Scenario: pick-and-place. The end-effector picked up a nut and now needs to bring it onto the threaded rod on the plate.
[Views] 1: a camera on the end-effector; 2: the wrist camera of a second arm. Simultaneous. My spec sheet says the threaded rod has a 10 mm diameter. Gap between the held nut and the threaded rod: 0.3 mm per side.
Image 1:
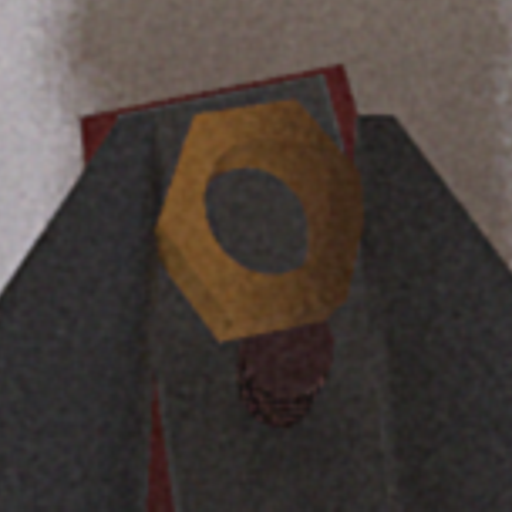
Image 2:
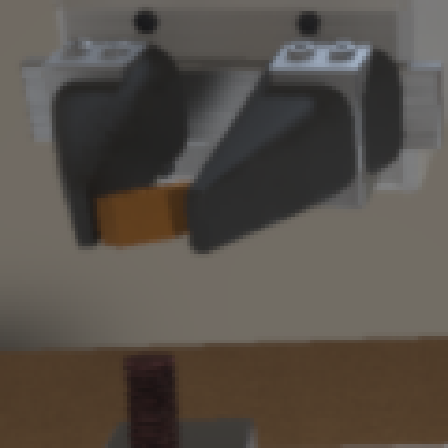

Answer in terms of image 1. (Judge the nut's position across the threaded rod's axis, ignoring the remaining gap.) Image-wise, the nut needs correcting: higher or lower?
Lower
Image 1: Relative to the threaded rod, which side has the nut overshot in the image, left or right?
Left
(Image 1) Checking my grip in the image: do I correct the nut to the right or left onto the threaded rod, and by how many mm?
Right, 4.0 mm
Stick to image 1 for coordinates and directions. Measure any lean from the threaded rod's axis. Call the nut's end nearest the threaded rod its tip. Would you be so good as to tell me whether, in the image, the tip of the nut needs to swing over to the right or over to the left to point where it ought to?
It needs to swing 8° over to the right.
